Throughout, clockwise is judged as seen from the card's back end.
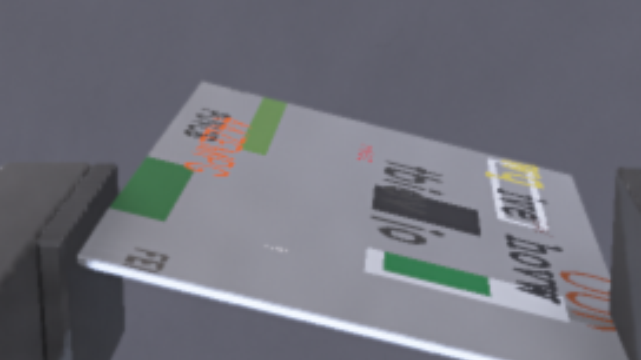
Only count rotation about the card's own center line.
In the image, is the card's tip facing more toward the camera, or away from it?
away
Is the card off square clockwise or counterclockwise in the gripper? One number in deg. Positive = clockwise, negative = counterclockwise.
+14
